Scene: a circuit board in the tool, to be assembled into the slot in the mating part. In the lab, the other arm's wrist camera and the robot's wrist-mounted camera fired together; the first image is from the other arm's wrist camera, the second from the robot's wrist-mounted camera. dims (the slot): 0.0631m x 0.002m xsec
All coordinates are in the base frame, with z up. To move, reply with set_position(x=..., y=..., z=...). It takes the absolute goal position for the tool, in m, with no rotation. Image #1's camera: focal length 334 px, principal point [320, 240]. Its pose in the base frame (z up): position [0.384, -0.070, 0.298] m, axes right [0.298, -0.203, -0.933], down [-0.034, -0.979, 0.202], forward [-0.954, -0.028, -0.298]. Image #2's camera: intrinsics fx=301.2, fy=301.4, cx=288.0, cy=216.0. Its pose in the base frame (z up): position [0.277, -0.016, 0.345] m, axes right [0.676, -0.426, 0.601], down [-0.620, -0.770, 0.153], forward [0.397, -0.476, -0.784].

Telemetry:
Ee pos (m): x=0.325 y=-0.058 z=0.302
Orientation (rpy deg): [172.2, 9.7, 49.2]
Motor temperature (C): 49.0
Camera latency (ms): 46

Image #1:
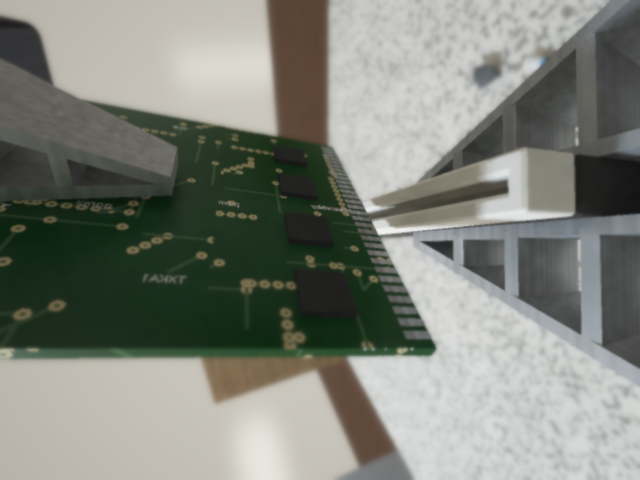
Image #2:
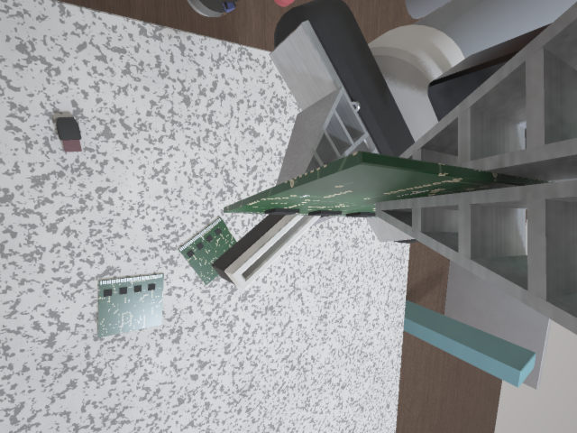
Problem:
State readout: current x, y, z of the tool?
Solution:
x=0.325 y=-0.058 z=0.302
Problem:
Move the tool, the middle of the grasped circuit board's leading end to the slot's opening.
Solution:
set_position(x=0.325, y=-0.058, z=0.300)
